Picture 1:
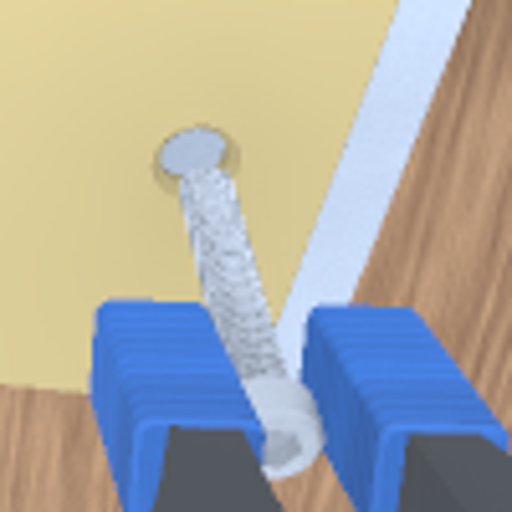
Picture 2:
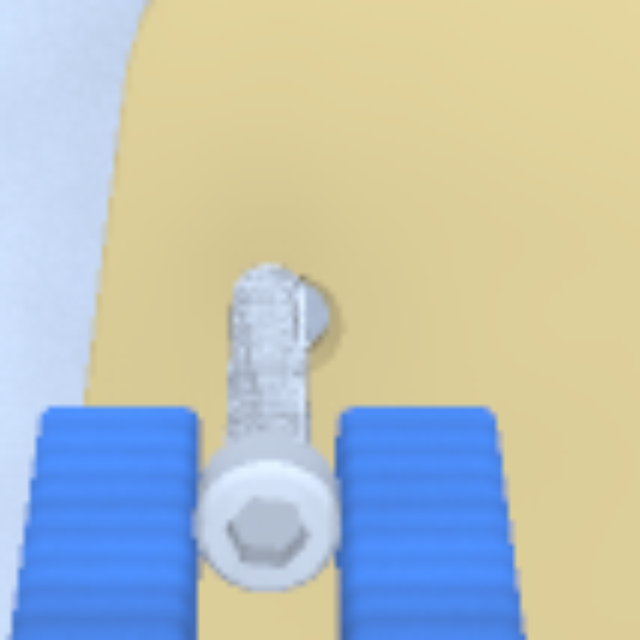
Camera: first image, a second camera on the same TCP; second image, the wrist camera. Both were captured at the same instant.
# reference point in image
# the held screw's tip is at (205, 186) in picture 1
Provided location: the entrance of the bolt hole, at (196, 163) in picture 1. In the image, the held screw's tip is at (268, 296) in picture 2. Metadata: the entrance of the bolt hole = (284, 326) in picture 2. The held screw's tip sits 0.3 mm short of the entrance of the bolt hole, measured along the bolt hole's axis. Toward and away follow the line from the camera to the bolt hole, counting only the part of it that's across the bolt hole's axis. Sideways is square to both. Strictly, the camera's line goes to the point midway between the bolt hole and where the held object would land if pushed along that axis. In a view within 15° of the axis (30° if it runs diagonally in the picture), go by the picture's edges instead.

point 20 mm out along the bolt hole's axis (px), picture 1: (238, 280)
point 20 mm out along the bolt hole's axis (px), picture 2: (276, 455)

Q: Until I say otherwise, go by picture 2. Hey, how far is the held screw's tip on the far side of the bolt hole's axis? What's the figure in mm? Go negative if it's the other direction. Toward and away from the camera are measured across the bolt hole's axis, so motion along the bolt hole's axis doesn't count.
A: -3

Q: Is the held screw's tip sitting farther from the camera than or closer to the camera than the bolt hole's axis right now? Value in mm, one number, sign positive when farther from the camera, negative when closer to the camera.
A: -3
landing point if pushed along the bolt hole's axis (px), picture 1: (204, 184)
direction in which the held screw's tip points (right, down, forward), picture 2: [-0.01, -0.26, 0.97]

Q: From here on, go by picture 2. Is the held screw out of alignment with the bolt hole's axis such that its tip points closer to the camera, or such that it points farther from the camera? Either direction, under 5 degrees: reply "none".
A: none

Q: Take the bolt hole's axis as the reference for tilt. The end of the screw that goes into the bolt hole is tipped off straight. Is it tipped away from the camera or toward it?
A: away
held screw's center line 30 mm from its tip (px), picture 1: (258, 389)
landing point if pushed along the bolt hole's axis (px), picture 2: (268, 294)
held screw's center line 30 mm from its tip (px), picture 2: (268, 475)

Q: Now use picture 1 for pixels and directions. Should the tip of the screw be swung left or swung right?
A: It should be swung left.
